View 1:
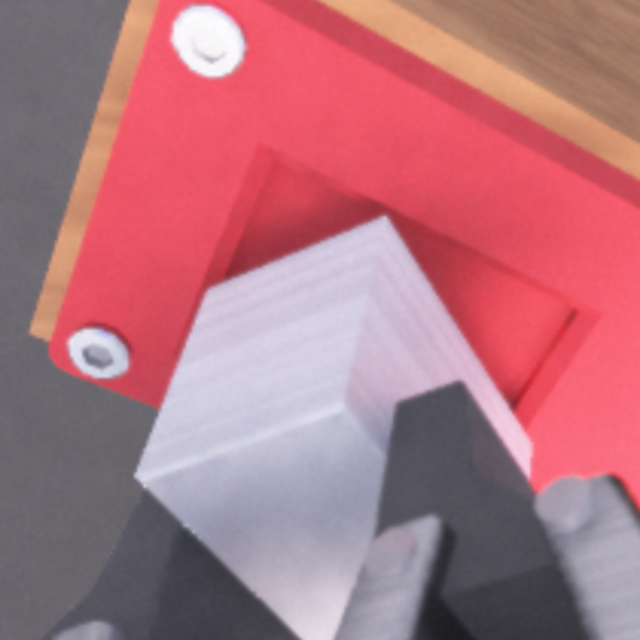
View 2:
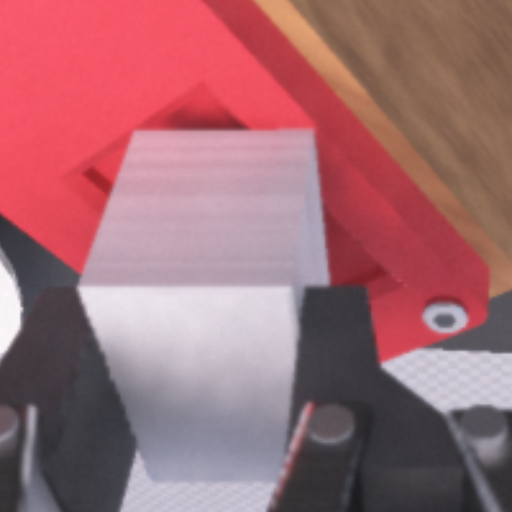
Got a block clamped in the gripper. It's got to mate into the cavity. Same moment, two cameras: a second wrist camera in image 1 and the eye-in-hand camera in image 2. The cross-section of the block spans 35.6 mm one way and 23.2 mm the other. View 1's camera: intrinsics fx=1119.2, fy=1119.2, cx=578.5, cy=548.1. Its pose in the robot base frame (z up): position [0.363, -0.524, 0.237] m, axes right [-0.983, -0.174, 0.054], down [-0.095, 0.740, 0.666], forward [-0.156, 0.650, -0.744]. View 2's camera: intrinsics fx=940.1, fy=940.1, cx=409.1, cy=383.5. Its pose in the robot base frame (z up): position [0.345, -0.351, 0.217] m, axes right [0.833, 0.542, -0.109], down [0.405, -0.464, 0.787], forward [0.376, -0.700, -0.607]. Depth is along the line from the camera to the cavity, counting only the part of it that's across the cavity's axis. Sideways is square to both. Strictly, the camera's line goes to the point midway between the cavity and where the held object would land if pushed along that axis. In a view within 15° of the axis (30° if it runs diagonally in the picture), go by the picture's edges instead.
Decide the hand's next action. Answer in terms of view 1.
Swing the block's tail end 2 deg right and 7 deg closer to the camera, pivoting on its leading end. Roll it 35 deg counterclockwise, as seen from its tail end. Move the block 3.0 mm closer to the camera. Then guide it straight in.
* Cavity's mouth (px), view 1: (386, 335)
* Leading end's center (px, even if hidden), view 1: (380, 368)
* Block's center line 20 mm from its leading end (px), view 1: (357, 485)
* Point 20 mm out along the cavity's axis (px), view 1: (372, 434)
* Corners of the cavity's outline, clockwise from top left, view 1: (270, 166), (580, 319), (480, 472), (192, 352)
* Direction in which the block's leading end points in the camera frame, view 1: [0.01, -0.74, 0.67]
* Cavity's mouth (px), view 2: (237, 234)
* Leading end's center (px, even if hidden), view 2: (244, 235)
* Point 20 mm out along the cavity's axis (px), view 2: (204, 337)
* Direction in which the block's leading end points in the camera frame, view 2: [0.01, -0.74, 0.67]
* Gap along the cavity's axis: 2.5 mm
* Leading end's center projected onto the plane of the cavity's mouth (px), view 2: (247, 223)
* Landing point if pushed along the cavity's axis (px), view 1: (382, 357)
